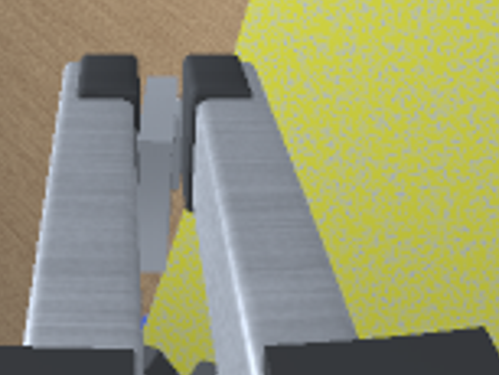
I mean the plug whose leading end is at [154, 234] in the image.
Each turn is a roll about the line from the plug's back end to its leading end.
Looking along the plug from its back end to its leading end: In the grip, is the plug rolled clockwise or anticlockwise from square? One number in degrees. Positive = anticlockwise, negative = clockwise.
-6
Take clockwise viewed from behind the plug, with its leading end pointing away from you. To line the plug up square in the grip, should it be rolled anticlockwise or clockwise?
anticlockwise
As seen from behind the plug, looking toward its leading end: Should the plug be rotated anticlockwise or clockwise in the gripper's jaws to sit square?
anticlockwise
